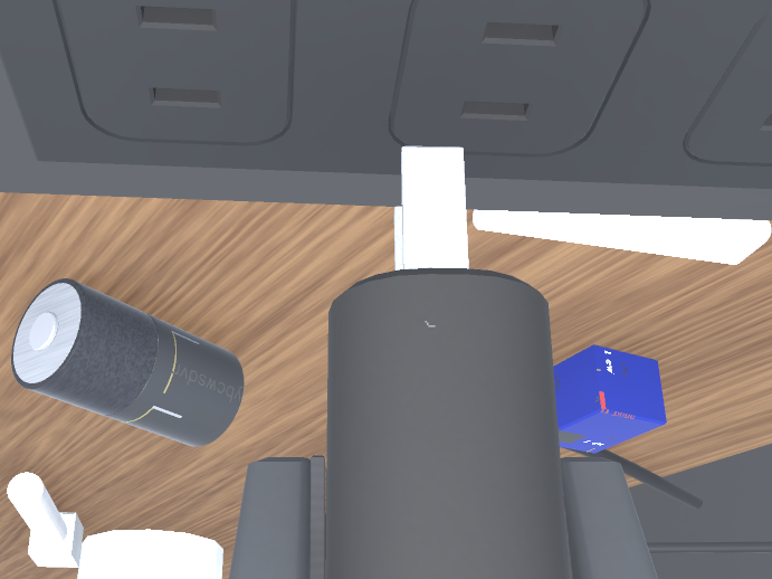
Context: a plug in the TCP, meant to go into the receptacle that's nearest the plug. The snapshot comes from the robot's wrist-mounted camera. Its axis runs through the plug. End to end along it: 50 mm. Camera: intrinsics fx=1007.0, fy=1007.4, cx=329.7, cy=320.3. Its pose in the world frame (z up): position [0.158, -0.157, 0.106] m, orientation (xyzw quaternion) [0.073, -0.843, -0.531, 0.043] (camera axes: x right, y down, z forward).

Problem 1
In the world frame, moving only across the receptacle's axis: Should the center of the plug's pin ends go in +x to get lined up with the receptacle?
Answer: No

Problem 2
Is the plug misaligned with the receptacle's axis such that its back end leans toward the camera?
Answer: No

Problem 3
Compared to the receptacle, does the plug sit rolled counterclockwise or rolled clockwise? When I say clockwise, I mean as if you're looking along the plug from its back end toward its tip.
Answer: Counterclockwise

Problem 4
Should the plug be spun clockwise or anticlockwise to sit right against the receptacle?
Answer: clockwise

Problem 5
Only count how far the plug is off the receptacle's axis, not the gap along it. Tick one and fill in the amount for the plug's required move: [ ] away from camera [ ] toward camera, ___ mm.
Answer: Toward camera, 4.2 mm

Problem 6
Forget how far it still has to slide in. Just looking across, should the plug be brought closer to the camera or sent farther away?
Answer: closer

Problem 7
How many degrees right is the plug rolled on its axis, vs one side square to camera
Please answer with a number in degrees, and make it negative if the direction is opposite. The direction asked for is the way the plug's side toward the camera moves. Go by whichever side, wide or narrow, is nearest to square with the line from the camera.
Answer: 6

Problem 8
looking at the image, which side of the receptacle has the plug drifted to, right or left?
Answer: left

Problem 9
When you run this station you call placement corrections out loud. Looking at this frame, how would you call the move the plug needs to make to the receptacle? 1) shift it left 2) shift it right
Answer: 2

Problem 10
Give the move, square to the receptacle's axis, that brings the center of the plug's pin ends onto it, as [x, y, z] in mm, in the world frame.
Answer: [-7.7, -7.1, 0.0]

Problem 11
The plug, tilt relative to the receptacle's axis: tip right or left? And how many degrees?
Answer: Right, 1°

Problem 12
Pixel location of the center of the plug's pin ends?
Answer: [426, 179]

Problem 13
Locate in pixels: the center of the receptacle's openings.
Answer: [508, 74]

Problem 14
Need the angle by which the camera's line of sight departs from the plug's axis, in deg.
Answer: 60°

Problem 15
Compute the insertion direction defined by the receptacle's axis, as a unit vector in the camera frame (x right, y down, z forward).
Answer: [0.00, -0.90, 0.43]

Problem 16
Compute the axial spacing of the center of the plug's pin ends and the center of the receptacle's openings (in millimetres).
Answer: 9.7 mm

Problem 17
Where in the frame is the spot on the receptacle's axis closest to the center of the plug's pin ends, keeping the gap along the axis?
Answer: [515, 149]

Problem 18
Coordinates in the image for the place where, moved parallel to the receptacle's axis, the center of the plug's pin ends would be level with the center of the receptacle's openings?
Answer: [423, 107]

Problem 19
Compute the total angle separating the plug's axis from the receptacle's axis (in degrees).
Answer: 3°
